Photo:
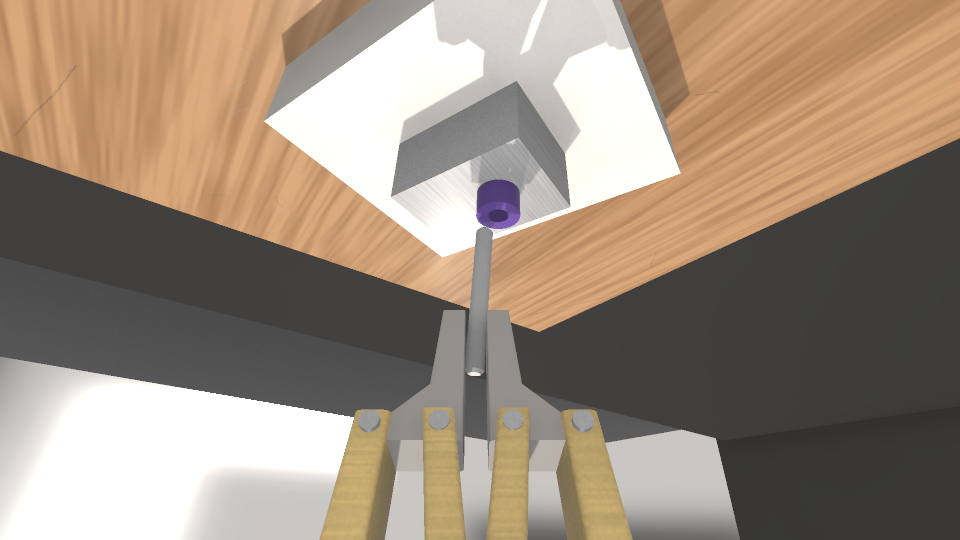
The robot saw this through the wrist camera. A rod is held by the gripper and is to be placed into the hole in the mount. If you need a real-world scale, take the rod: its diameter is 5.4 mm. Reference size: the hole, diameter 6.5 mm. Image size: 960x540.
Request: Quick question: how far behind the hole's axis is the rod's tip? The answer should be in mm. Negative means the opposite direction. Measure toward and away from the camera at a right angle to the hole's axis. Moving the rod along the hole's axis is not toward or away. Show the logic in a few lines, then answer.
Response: Tip at (484, 230), hole at (498, 215)
Gap along the axis ≈ 1.9 mm
Pushed straight in, it lands at (484, 225)
Its miss has a component of 9.8 px away from the viewer
Scale that way ≈ 1.92 px/mm
Offset = 9.8 / 1.92 = 5.1 mm
Final answer: 5.1

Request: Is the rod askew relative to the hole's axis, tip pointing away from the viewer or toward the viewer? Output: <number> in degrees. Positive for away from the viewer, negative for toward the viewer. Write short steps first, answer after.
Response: If it were straight, the rod would be seen about 54° from end-on
It's seen about 54° from end-on
Its tail end leans 54 - 54 = 0°
Final answer: 0

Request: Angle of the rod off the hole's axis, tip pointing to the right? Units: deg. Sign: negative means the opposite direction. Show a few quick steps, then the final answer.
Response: Tip at (484, 230)
30 mm back along its center line: (478, 315)
If it were straight, that would be at (483, 315)
The difference has a component of 4.6 px to the left
At about 3.49 px/mm, that's 4.6 / 3.49 = 1.3 mm
Its tail end leans asin(1.3 / 30) = 2° that way, so its tip points to the right
Final answer: 2
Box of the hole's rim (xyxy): [487, 209, 508, 222]
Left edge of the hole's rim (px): (487, 215)
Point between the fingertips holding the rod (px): (476, 328)
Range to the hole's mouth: 14.2 cm
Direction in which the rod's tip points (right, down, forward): [0.07, -0.85, 0.51]
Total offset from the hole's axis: 6.6 mm
